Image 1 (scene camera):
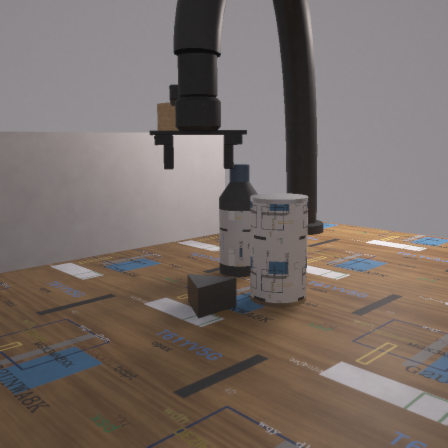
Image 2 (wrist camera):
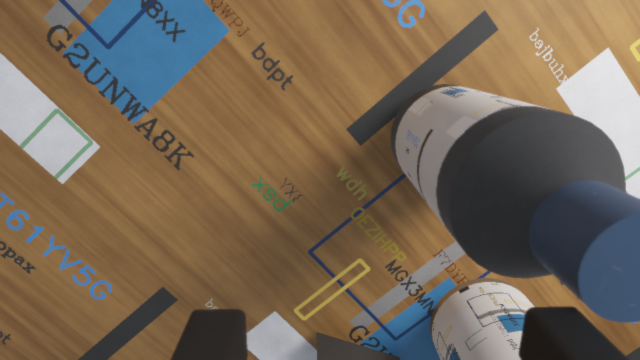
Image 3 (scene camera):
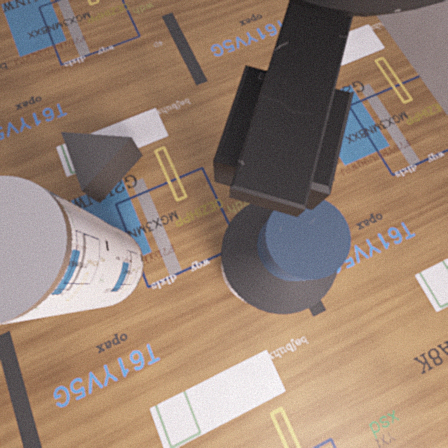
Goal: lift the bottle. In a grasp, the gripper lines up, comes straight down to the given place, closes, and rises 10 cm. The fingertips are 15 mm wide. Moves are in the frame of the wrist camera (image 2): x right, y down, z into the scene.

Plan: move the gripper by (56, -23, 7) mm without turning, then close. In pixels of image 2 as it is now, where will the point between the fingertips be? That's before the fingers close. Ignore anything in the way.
(594, 233)

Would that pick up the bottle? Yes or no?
Yes
